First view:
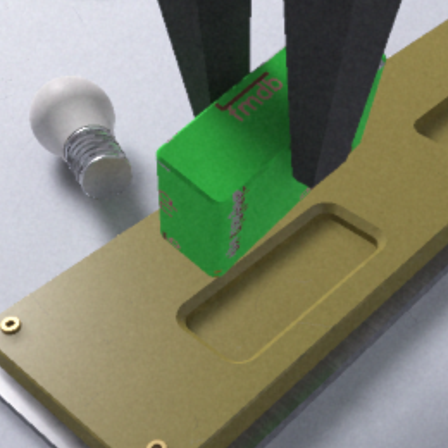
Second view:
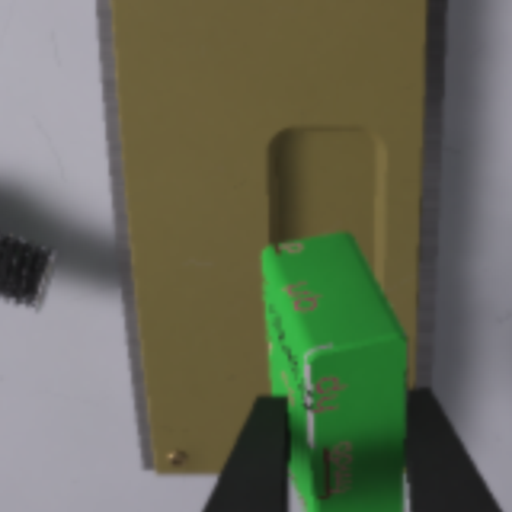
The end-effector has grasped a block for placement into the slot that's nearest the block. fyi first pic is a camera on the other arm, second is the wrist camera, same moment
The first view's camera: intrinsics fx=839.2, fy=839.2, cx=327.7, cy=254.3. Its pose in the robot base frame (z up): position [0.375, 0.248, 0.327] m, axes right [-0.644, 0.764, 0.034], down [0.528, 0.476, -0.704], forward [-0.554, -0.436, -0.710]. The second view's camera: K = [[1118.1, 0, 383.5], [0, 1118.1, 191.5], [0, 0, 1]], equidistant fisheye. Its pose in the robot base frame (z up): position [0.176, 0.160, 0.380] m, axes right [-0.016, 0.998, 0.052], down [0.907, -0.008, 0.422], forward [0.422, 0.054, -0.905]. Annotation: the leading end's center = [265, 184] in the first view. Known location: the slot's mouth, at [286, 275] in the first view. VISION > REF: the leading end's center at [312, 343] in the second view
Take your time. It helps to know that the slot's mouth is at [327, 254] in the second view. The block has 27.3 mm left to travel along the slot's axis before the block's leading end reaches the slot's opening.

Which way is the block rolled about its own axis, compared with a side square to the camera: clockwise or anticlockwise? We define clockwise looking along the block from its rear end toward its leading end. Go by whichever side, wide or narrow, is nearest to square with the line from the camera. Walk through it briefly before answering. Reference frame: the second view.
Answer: Across its leading end, its midline runs from [271, 352] to [351, 335]
Square to the camera, that would run from [273, 360] to [350, 327]
So it's rolled about 15° clockwise
Answer: Clockwise
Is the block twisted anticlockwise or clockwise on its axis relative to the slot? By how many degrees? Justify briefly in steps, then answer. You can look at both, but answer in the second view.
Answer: Across its leading end, its midline runs from [271, 352] to [351, 335]
Matched to the slot, that would run from [271, 351] to [351, 336]
So it's rolled about 2° anticlockwise
Answer: Anticlockwise, 2 degrees
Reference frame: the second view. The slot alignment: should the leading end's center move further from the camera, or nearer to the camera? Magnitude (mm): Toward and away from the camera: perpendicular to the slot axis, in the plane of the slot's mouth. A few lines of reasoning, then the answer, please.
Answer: The second view: leading end at [312, 343], slot at [327, 254]
The first view: leading end at [265, 184], slot at [286, 275]
Let g be the gap along the axis, d the offset away from the second view's camera, and s the offset to the right in the second view
s ≈ -2.9 mm
In the second view it looks 15.6 mm out along the axis: 0.47 g + 0.88 d + 0.01 s = 15.6
In the first view it looks 18.5 mm out along the axis: 0.69 g - 0.53 d - 0.49 s = 18.5
Solving: g = 27.2 mm, d = 3.2 mm
Answer: Nearer, 3.2 mm
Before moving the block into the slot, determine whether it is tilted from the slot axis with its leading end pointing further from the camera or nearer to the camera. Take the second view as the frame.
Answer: Nearer
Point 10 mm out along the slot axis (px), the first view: [286, 243]
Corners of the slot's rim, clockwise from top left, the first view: [177, 316], [325, 203], [385, 238], [239, 362]
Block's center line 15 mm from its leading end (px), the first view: [272, 141]
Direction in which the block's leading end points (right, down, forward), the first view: [-0.15, 0.46, 0.87]
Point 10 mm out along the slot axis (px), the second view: [327, 279]
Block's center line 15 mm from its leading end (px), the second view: [337, 401]
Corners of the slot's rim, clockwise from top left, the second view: [276, 135], [377, 135], [374, 359], [282, 360]
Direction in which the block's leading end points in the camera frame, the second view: [-0.32, -0.53, 0.78]
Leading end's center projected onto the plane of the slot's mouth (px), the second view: [312, 268]
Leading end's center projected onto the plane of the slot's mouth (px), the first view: [267, 276]
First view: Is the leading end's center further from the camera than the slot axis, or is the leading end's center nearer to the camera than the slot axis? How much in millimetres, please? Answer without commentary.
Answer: Nearer, 0.3 mm
